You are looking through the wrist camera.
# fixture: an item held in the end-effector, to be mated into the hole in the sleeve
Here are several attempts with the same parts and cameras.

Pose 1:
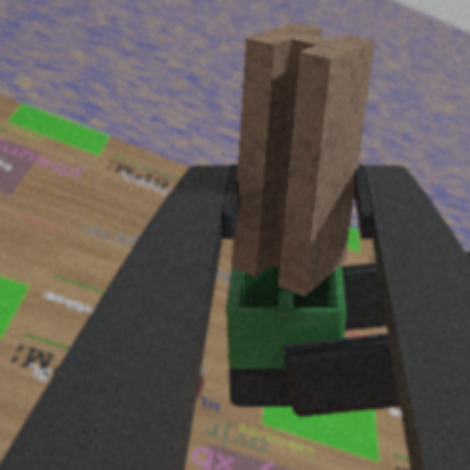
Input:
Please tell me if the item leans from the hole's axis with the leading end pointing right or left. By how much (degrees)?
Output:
5° left

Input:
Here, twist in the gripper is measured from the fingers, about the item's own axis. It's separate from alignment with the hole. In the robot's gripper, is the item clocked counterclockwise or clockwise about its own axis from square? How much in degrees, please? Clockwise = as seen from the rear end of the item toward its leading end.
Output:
31° clockwise

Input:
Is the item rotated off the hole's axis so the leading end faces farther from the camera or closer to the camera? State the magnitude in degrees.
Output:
0°

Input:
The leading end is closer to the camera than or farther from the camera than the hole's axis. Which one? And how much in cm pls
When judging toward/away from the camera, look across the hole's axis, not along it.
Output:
0.60 cm closer

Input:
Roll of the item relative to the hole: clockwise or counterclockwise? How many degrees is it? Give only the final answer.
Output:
31° clockwise

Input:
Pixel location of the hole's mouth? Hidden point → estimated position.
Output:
(286, 279)

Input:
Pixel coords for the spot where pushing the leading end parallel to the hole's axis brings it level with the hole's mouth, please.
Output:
(289, 296)

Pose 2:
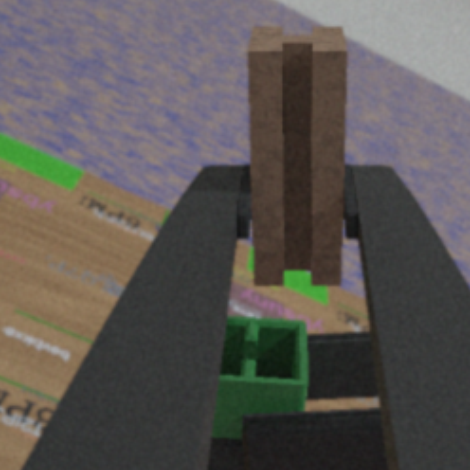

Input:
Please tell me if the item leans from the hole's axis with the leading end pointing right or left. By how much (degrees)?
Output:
4° right

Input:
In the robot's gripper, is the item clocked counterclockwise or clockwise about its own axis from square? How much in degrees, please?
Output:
0°

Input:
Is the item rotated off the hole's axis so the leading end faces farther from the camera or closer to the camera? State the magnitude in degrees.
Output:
3° farther

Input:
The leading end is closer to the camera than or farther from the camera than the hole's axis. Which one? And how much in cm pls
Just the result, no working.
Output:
0.03 cm farther

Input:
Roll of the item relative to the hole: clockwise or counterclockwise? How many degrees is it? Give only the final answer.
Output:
0°

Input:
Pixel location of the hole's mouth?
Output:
(250, 346)

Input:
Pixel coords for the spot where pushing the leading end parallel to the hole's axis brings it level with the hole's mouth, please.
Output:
(290, 349)

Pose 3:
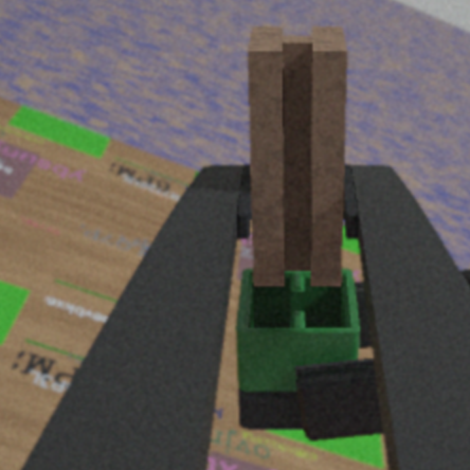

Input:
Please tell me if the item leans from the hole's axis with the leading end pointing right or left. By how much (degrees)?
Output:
0°

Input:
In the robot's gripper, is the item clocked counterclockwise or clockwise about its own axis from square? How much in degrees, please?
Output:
0°

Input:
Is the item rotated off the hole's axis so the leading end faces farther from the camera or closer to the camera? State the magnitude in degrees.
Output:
0°

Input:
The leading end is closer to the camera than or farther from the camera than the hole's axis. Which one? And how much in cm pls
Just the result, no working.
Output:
0.00 cm

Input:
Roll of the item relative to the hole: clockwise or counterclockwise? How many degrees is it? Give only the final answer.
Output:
0°

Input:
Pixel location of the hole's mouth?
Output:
(297, 298)

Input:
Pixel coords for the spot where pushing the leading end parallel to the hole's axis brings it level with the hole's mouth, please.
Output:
(297, 298)

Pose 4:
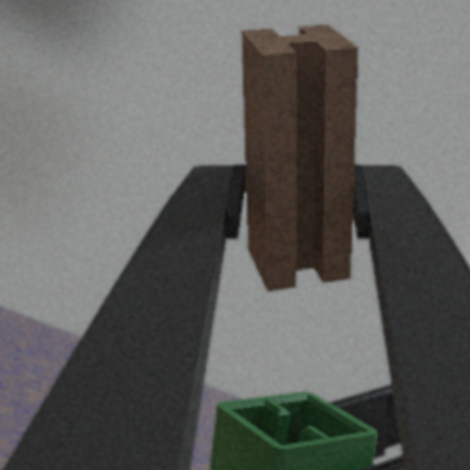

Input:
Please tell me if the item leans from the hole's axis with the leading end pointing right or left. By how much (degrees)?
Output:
6° right

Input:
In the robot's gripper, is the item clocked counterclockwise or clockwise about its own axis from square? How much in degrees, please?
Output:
16° counterclockwise

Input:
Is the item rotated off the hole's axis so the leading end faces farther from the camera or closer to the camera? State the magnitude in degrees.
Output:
21° farther

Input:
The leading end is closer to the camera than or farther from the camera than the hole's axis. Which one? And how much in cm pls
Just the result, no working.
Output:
0.37 cm farther

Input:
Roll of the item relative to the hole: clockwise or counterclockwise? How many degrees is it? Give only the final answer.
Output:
18° clockwise

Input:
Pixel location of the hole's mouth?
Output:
(295, 417)

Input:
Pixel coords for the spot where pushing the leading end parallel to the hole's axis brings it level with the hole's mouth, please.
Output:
(280, 408)

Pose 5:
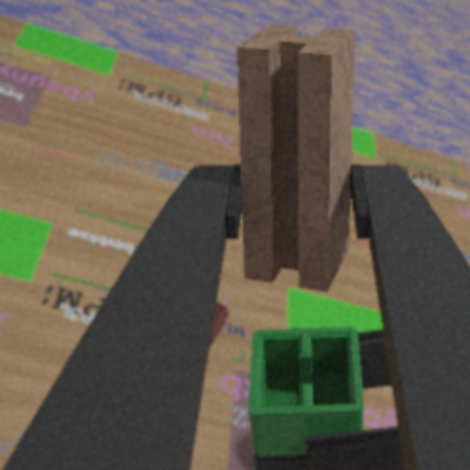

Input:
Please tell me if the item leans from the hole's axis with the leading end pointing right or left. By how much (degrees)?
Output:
3° left

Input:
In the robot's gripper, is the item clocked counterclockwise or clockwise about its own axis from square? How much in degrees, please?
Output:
17° clockwise

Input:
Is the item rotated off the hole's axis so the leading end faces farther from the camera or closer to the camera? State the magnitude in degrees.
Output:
10° closer

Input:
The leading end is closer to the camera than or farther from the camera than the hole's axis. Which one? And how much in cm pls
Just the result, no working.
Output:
0.23 cm farther

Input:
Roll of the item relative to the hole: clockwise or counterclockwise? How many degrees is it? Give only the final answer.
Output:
17° clockwise

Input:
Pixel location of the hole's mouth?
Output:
(305, 367)

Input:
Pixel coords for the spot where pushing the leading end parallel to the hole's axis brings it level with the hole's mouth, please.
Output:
(303, 359)

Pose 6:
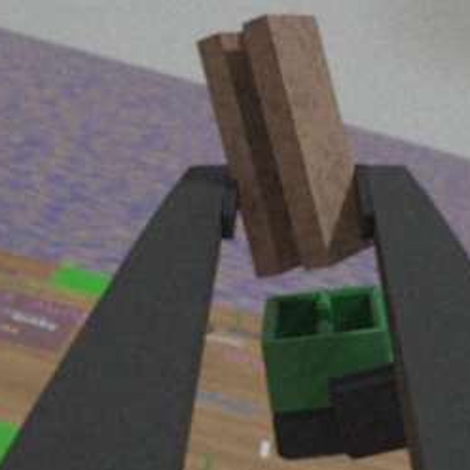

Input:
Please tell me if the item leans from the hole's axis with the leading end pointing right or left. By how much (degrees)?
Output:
7° right

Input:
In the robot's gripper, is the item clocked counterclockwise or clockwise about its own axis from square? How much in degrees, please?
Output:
33° clockwise

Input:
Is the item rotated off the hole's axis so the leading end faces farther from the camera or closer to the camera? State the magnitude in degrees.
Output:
12° closer

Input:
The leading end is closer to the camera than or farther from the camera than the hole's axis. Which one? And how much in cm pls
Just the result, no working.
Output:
0.20 cm closer

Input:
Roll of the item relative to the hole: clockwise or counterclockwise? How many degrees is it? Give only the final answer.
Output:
30° clockwise

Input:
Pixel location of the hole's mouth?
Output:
(323, 312)

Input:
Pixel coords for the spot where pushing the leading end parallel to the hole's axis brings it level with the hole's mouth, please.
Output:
(323, 316)
